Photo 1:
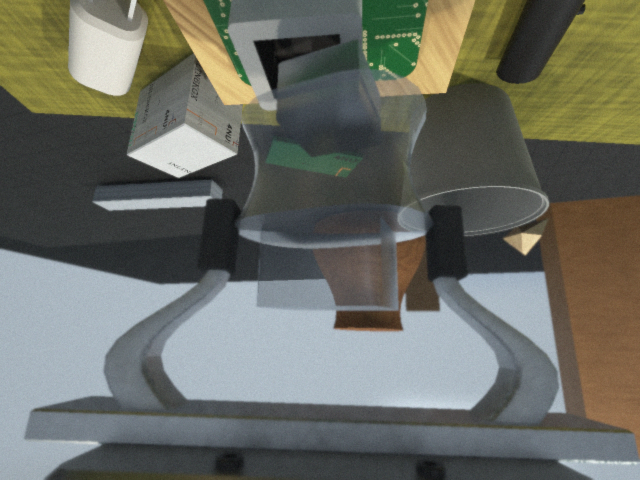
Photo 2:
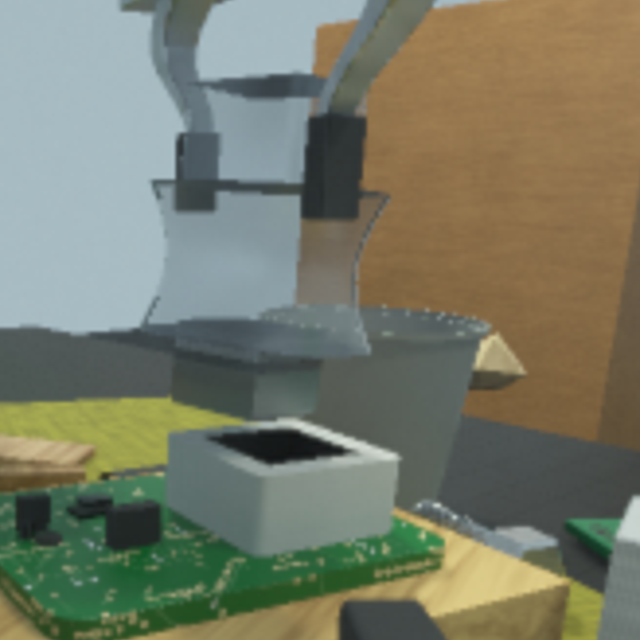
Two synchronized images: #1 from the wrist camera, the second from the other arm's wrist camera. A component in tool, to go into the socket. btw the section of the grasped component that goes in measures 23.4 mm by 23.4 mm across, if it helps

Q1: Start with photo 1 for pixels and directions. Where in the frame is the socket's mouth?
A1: [303, 70]

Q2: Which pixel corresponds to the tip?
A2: [332, 76]

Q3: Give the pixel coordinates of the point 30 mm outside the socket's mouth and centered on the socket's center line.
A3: [298, 153]

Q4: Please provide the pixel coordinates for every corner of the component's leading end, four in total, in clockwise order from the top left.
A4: [281, 61], [356, 38], [377, 90], [313, 105]

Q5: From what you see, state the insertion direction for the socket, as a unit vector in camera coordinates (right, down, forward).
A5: [0.03, -0.96, 0.29]

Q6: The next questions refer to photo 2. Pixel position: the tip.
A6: [242, 408]

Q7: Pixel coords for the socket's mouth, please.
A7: [279, 444]

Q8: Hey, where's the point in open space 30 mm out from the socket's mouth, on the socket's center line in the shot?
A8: [290, 307]

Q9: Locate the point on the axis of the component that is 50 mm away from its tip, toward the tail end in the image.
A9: [267, 178]

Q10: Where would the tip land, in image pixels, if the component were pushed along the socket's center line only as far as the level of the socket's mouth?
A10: [240, 435]

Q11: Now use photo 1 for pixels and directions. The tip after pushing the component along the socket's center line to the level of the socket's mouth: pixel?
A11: [332, 59]

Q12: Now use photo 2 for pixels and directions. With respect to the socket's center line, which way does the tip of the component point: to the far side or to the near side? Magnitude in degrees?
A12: Near side, 3°

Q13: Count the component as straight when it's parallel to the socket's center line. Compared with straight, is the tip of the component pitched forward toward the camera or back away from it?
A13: The tip is pitched forward toward the camera.

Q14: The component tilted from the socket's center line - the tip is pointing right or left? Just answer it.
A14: Left

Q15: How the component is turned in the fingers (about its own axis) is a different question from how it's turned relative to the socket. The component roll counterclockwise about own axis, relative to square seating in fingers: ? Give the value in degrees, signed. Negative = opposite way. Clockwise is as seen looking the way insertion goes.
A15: 23

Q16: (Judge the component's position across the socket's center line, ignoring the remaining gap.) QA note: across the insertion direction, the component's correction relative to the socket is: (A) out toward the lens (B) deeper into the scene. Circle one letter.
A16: A

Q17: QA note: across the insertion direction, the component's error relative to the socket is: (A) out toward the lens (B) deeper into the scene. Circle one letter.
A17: B

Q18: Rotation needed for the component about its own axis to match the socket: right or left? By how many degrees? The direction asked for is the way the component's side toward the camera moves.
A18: Left, 16°

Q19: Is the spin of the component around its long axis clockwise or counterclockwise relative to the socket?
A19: Counterclockwise

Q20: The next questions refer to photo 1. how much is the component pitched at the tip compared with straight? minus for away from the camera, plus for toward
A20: +3°
